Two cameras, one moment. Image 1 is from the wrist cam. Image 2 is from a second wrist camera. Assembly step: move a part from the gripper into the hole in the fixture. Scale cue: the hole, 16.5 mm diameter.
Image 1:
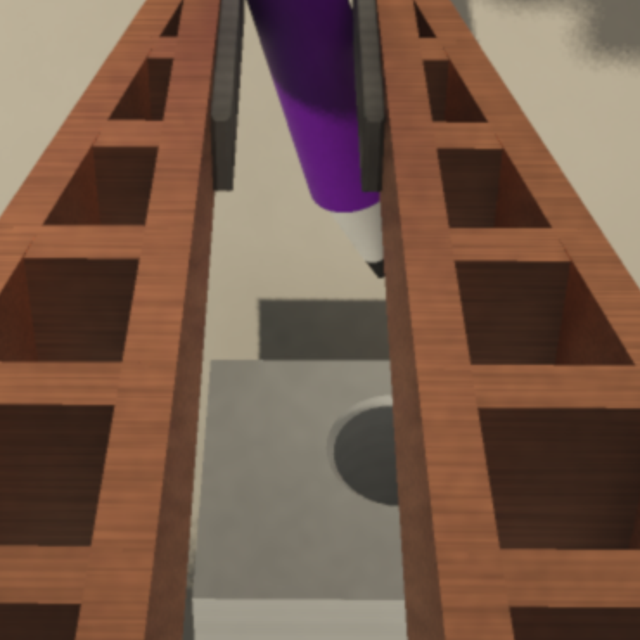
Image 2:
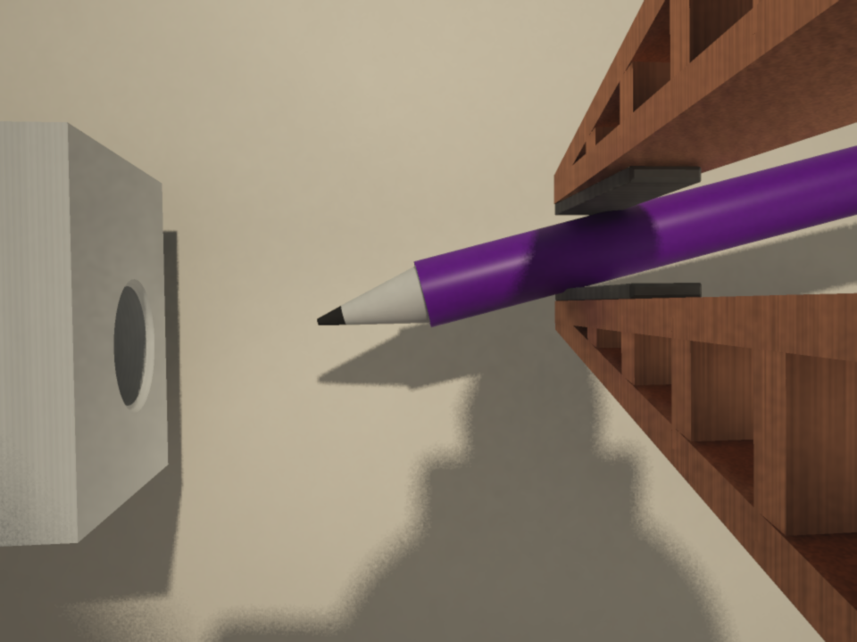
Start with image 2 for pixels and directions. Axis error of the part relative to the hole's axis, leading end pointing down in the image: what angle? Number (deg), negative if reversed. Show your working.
Leading end at (317, 322)
50 mm back along its center line: (636, 238)
If it were straight, that would be at (637, 317)
The difference has a component of 77.3 px up in the image
At about 6.44 px/mm, that's 77.3 / 6.44 = 12.0 mm
Its rear end leans asin(12.0 / 50) = 14° that way, so its leading end points down in the image
So: 14
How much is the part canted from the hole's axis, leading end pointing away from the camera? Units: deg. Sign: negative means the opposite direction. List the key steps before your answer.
If it were straight, the part would be seen about 87° from end-on
It's seen about 83° from end-on
Its rear end leans 87 - 83 = 4° closer to the camera, so its leading end points farther from the camera
So: 4
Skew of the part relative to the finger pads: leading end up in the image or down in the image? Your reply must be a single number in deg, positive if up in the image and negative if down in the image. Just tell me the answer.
-14
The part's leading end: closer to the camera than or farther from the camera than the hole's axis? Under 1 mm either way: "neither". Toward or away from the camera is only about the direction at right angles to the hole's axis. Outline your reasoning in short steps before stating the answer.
Image 2: leading end at (317, 322), hole at (136, 345)
Image 1: leading end at (381, 275), hole at (397, 449)
Let g be the gap along the axis, d the offset away from image 2's camera, and s the offset downward in image 2
s ≈ -2.9 mm
In image 2 it looks 25.2 mm out along the axis: 0.96 g + 0.28 d = 25.2
In image 1 it looks 20.3 mm out along the axis: 0.65 g + 0.76 d + 0.06 s = 20.3
Solving: g = 24.5 mm, d = 6.0 mm
So: Farther
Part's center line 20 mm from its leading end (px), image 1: (345, 157)
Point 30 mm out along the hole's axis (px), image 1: (408, 275)
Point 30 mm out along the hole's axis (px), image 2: (354, 341)
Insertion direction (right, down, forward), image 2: [-0.99, 0.02, -0.11]
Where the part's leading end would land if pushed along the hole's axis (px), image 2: (148, 324)
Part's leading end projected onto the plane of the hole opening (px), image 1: (374, 413)
